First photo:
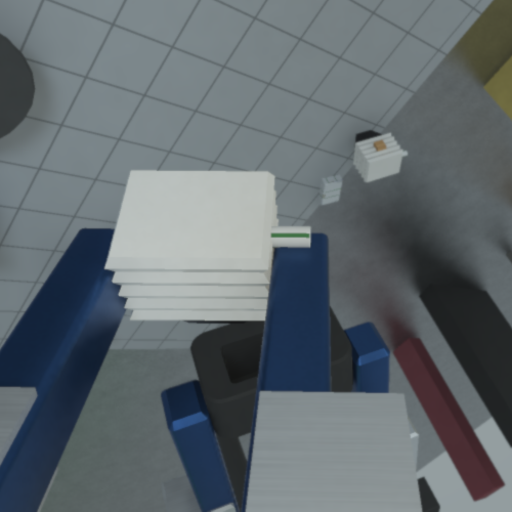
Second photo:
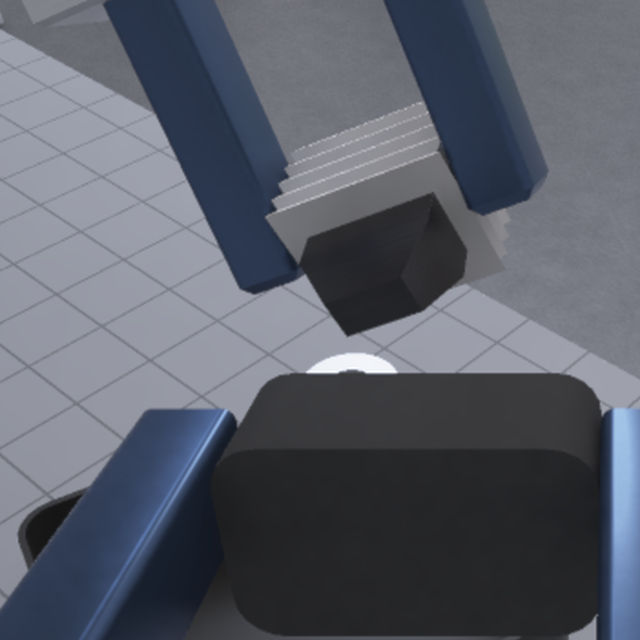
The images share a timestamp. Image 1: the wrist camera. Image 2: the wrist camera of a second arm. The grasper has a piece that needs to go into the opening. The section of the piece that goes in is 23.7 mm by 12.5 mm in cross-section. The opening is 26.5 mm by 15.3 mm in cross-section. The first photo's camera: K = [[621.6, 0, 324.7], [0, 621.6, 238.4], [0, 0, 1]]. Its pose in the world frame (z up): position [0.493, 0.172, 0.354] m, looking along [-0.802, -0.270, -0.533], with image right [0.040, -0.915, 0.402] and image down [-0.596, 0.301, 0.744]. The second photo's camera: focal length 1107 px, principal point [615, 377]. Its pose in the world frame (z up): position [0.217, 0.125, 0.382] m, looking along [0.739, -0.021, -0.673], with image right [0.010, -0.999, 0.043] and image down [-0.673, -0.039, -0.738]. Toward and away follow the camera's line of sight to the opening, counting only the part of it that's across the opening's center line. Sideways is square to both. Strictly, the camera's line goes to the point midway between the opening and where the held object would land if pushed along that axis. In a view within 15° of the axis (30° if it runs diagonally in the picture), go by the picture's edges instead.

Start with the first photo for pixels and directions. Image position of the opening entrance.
[267, 351]
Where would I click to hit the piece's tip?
[218, 311]
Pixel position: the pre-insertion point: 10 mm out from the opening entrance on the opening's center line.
[263, 329]
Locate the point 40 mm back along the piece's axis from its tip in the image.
[192, 213]
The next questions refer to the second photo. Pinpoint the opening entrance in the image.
[423, 449]
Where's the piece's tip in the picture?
[373, 307]
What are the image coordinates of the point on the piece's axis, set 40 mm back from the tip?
[404, 173]
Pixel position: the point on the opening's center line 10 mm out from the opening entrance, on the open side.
[433, 411]
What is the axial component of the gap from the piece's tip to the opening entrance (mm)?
30.2 mm
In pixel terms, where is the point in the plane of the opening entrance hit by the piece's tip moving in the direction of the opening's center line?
[329, 404]
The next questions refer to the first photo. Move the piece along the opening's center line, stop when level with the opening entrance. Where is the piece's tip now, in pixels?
[235, 381]
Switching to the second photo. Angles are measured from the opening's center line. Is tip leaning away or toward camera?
away
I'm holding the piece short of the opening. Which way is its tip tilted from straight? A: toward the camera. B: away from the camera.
B
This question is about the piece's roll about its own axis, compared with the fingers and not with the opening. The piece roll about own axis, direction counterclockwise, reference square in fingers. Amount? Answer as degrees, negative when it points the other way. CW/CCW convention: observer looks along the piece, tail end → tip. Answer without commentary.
0.2
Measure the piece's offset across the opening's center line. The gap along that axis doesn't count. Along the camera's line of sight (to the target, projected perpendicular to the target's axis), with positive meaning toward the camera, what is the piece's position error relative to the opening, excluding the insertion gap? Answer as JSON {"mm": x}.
{"mm": 1.9}
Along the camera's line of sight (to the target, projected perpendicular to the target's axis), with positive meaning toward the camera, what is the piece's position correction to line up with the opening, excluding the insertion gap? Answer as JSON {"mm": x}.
{"mm": -1.9}
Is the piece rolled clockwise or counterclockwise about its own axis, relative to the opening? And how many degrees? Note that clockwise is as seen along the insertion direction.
clockwise, 21.6°
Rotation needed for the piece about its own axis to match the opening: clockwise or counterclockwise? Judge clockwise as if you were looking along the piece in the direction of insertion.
counterclockwise
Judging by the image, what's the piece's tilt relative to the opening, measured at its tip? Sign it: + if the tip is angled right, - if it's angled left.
5.9°
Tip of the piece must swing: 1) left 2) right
1
